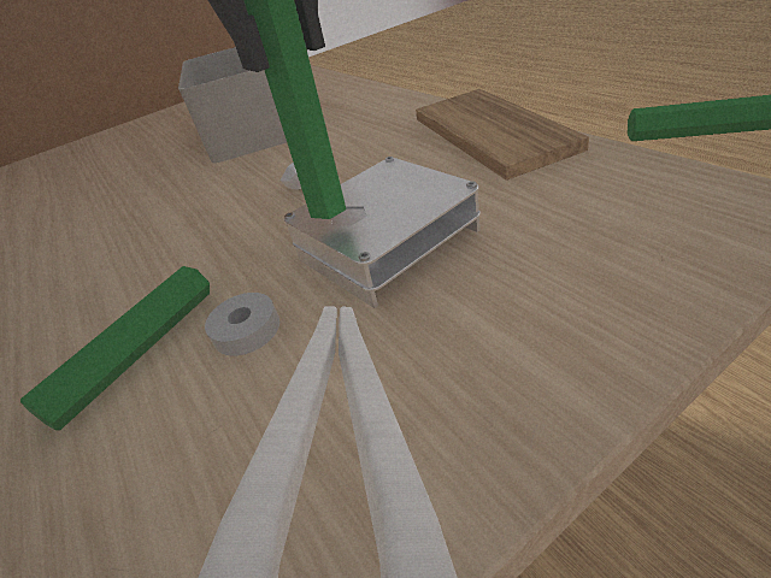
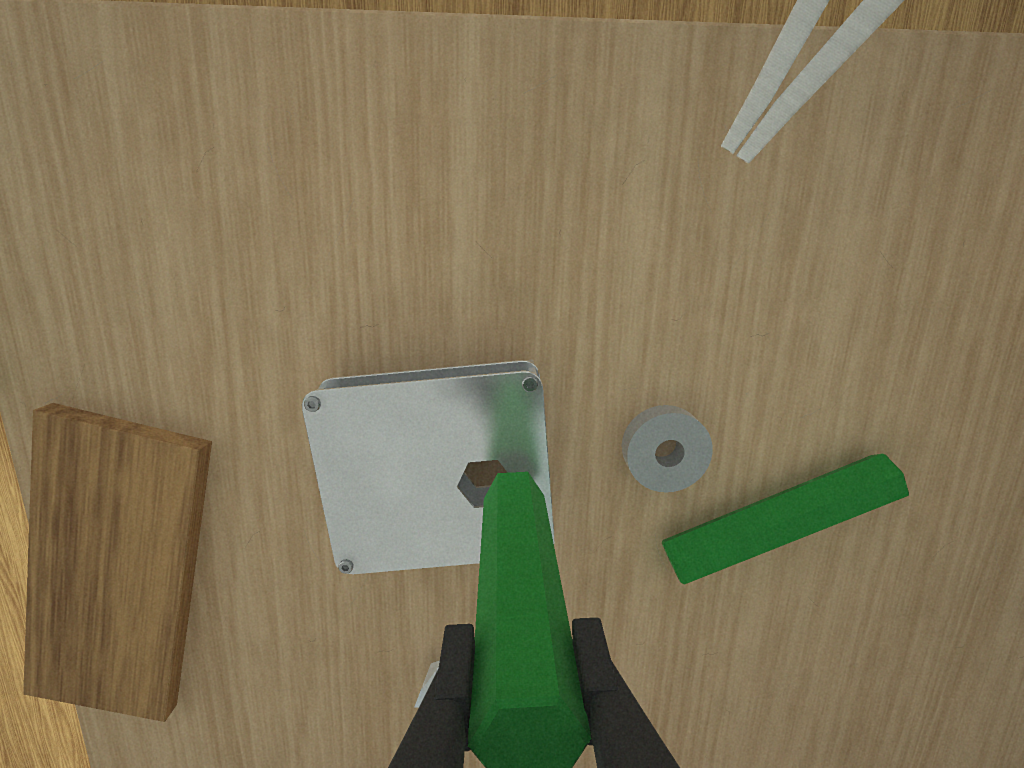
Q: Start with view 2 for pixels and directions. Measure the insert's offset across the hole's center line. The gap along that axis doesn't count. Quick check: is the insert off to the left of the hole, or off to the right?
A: It's off to the right.
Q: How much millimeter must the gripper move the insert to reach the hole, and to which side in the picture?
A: 13 mm to the left
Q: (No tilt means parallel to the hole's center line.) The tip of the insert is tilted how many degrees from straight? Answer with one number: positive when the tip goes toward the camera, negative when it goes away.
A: -3°
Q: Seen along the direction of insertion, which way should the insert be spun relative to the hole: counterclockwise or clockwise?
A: It should be spun counterclockwise.
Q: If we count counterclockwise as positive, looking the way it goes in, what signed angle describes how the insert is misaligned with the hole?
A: -3°
